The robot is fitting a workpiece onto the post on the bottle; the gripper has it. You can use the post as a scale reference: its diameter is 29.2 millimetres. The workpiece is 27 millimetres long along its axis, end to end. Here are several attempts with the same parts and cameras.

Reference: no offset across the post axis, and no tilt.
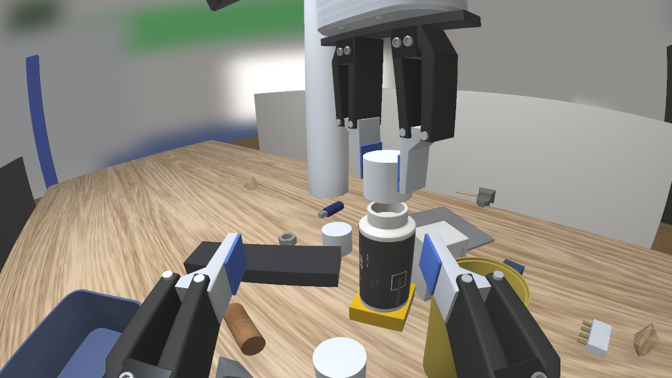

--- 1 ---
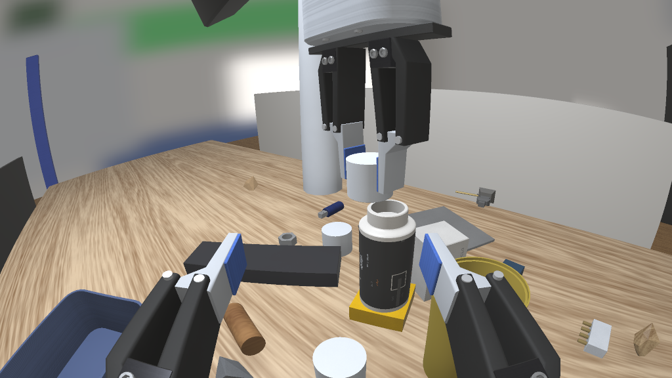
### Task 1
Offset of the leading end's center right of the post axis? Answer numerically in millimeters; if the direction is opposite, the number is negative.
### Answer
-12.9
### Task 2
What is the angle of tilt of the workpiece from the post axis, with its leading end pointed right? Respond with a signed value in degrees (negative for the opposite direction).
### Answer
0
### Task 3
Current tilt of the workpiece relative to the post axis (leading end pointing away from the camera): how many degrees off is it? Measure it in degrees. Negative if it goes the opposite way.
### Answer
0
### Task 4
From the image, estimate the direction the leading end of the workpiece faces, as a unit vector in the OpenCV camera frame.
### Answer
[0.05, 0.94, 0.34]

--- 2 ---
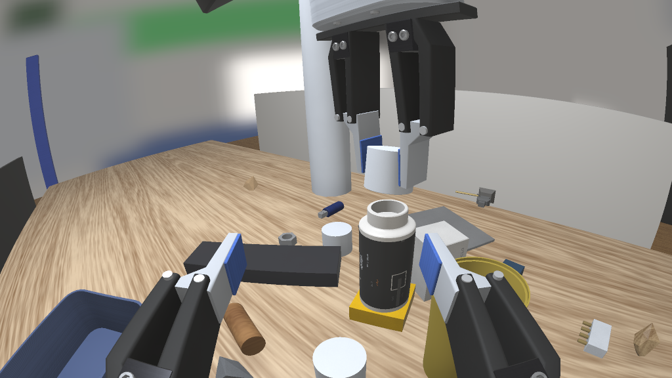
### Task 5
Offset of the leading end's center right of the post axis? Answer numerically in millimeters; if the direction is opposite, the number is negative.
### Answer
0.1
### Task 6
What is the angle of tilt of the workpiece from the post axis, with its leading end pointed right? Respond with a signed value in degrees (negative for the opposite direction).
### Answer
-5
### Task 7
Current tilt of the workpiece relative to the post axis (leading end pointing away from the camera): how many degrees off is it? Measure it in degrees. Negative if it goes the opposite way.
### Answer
-8
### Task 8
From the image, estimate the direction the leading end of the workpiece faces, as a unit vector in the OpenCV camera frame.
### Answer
[-0.06, 0.97, 0.23]

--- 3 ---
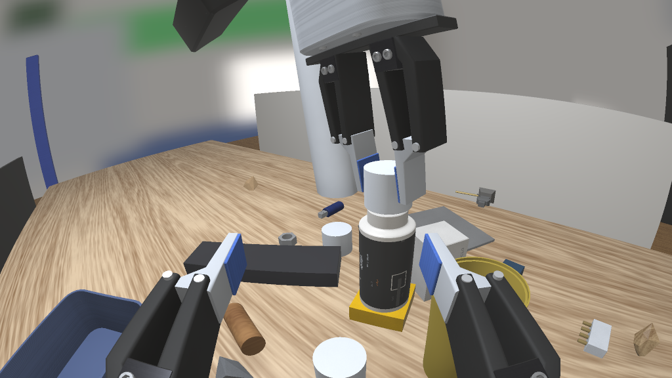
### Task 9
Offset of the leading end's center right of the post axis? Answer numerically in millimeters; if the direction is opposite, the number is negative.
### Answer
0.2
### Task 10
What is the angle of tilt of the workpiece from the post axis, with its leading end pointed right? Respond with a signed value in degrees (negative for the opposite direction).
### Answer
0
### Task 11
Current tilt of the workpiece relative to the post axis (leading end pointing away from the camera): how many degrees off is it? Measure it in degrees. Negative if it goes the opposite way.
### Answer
0
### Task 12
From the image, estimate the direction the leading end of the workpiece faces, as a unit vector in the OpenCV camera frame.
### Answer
[0.05, 0.94, 0.34]

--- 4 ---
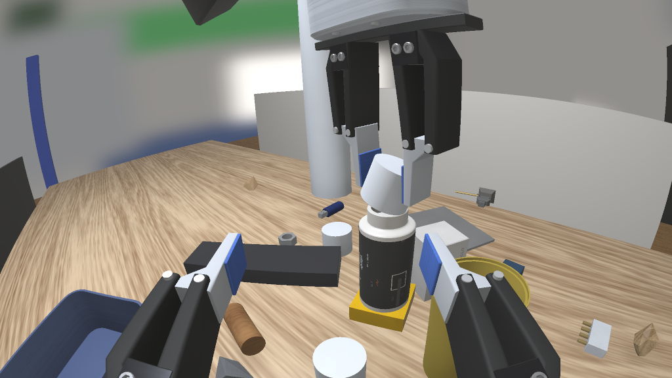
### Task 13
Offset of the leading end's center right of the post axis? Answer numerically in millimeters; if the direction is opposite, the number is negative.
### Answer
-3.1
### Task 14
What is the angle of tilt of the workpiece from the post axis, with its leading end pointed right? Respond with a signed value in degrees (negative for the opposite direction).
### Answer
-21
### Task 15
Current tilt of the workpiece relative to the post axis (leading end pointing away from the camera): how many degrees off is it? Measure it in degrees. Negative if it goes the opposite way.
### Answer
3
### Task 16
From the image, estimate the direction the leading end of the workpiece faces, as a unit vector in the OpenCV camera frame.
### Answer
[-0.30, 0.85, 0.43]
